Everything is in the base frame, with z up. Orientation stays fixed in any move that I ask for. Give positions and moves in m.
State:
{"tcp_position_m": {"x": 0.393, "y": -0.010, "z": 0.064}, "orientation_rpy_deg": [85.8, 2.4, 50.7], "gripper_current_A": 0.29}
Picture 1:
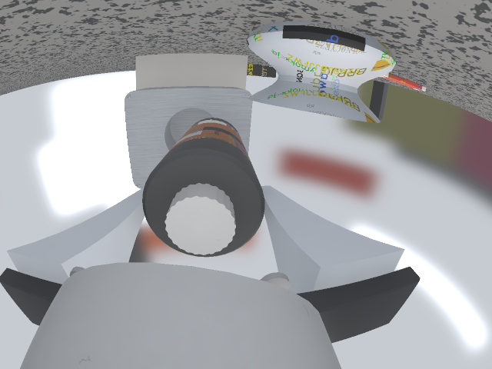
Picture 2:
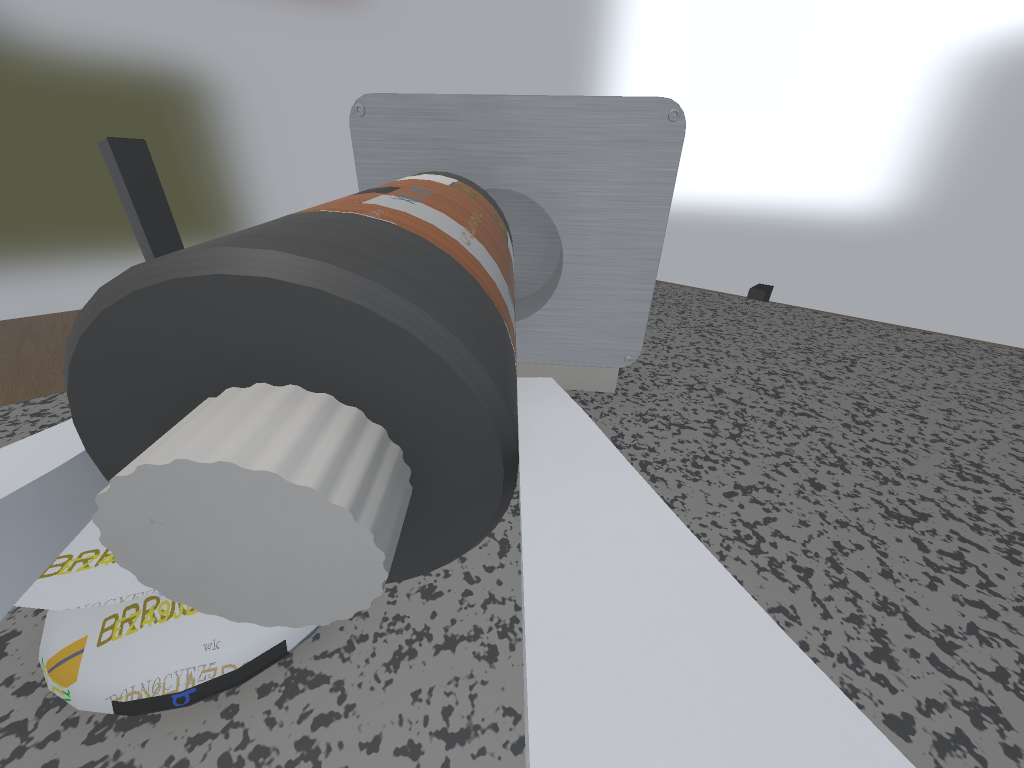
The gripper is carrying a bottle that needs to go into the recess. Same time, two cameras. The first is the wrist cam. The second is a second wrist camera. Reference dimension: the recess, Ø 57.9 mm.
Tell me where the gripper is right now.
{"x": 0.393, "y": -0.010, "z": 0.064}
